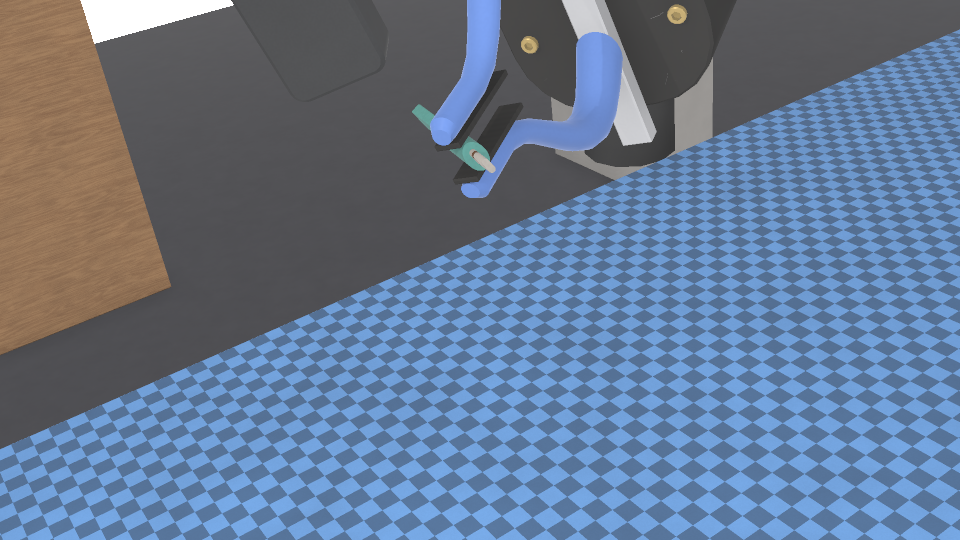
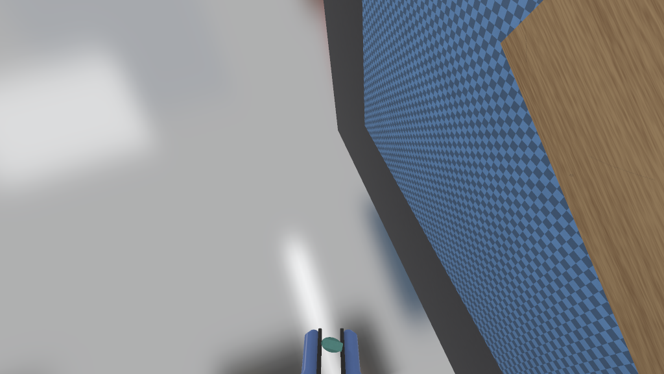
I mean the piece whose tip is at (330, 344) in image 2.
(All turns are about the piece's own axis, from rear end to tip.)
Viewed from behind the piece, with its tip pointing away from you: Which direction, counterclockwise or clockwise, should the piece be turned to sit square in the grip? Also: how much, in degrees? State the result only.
Counterclockwise, 14.2°
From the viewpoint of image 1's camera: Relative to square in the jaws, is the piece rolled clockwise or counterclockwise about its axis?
Counterclockwise
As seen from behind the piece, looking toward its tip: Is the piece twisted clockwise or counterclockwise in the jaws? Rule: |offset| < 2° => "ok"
Clockwise
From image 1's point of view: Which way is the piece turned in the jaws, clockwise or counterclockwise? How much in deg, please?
Counterclockwise, 14.2°
